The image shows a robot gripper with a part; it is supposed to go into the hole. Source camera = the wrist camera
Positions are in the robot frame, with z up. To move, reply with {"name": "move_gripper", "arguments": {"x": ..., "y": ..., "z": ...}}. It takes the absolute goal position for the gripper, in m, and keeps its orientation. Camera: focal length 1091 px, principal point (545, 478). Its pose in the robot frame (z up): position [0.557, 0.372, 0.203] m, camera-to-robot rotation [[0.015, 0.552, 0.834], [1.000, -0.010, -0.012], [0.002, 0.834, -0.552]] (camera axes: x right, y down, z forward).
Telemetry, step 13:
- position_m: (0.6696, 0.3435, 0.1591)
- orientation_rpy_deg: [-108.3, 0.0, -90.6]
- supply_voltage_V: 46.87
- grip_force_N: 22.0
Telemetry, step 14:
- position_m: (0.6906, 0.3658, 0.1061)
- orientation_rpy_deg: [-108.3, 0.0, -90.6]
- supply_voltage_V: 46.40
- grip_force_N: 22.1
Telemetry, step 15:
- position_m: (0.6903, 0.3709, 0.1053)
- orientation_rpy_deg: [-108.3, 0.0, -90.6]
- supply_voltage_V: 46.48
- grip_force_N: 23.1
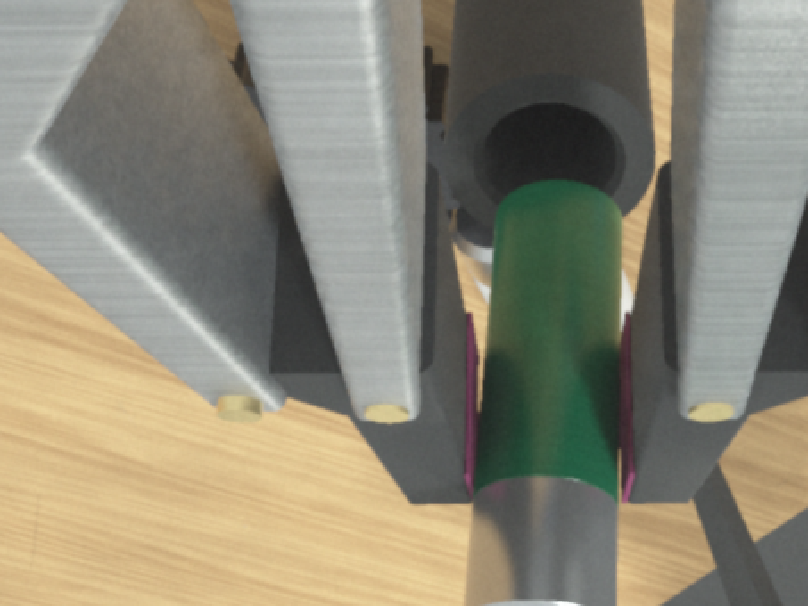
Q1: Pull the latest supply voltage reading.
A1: 46.48 V
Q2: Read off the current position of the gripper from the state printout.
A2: (0.6903, 0.3709, 0.1053)
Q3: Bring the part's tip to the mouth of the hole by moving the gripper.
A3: {"name": "move_gripper", "arguments": {"x": 0.6819, "y": 0.3694, "z": 0.1012}}
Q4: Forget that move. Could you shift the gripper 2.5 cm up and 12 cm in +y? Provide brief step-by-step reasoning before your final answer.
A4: Now at (0.6903, 0.3709, 0.1053)
Move by (0.0000, 0.1200, 0.0250)
x: 0.6903 + 0.0000 = 0.6903
y: 0.3709 + 0.1200 = 0.4909
z: 0.1053 + 0.0250 = 0.1303
So: {"name": "move_gripper", "arguments": {"x": 0.6903, "y": 0.4909, "z": 0.1303}}
